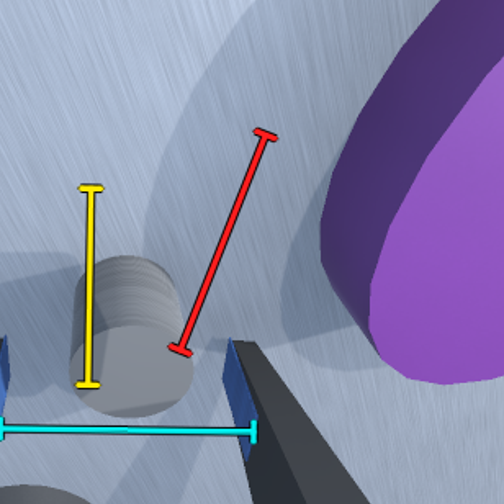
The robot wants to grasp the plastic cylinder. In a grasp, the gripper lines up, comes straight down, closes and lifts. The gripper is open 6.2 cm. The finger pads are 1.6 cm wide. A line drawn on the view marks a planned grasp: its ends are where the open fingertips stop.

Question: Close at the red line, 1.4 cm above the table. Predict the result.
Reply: A finger hits the plastic cylinder on the way in.
